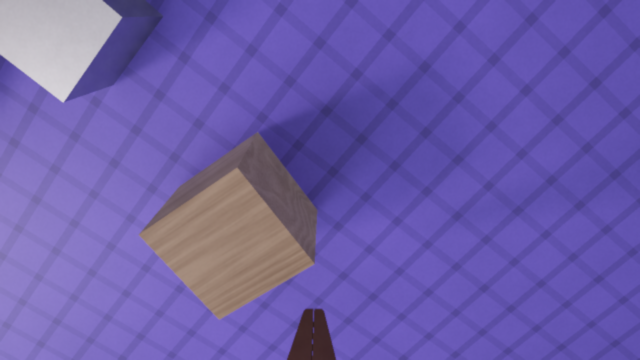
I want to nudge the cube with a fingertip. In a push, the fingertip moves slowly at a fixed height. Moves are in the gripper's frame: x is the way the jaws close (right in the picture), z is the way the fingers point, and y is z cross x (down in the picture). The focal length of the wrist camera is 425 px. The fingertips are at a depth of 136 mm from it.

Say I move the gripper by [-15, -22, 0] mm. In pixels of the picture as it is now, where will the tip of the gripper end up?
[265, 253]

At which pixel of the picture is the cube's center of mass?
[239, 220]

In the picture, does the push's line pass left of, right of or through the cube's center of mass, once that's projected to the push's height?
Right of it

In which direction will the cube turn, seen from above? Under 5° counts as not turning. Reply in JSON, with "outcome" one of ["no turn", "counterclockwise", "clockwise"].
{"outcome": "counterclockwise"}

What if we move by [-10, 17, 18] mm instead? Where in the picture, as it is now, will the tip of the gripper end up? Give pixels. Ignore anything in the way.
[288, 317]

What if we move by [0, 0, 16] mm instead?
[315, 283]
